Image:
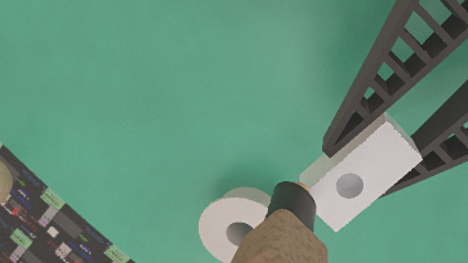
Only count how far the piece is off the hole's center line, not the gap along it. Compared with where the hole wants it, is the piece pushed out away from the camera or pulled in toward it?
Pushed out
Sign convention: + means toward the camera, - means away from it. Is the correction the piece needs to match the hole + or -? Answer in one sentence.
The correction is +.
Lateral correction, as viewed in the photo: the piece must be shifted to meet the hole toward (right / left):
Right
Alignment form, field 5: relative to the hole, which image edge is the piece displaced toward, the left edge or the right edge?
Left edge
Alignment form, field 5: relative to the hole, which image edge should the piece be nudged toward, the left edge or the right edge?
Right edge
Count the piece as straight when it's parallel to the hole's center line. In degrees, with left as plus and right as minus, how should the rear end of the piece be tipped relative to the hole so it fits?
-4.5°
